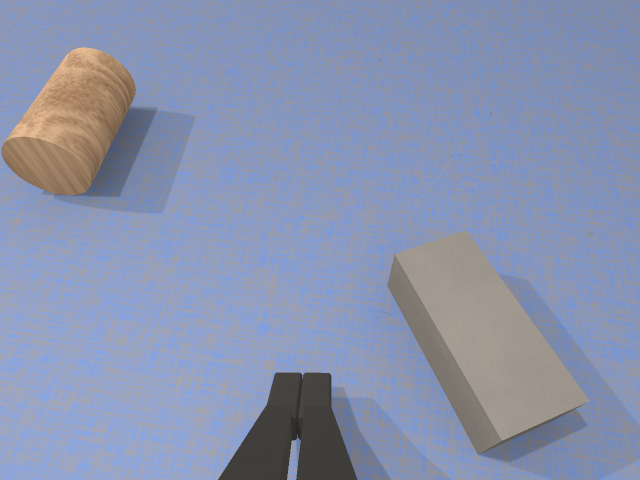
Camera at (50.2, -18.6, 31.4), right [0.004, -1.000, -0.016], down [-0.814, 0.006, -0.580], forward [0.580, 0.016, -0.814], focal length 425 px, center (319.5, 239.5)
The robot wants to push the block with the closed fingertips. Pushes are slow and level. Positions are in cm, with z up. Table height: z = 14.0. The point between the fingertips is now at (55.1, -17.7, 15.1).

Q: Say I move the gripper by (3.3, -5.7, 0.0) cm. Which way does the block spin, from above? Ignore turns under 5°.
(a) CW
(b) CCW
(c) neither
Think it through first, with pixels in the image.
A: The push goes from (302, 383) to (438, 303).
In the image, it goes mostly right.
The center of mass is at (471, 333).
The push's line passes above the center of mass.
Pushing right, above the center of mass, turns it clockwise.
Answer: a

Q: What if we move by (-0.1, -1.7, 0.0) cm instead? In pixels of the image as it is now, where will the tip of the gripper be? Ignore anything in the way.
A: (346, 386)

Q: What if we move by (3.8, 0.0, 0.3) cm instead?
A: (305, 291)

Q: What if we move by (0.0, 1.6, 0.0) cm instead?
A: (261, 383)

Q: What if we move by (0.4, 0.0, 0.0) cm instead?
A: (303, 372)
